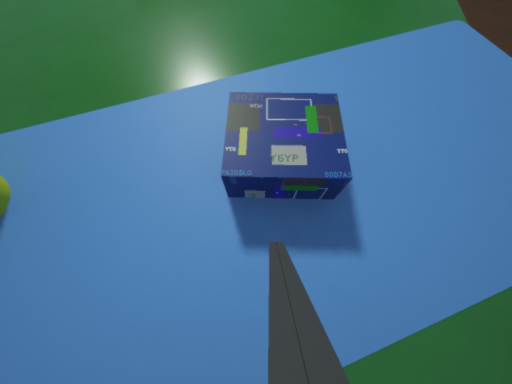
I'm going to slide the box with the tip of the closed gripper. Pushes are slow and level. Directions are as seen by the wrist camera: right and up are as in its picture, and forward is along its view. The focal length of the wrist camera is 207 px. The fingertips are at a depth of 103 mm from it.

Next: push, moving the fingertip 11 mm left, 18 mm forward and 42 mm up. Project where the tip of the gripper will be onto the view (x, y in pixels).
[254, 169]

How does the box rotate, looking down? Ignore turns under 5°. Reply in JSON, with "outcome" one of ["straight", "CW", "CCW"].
{"outcome": "CW"}
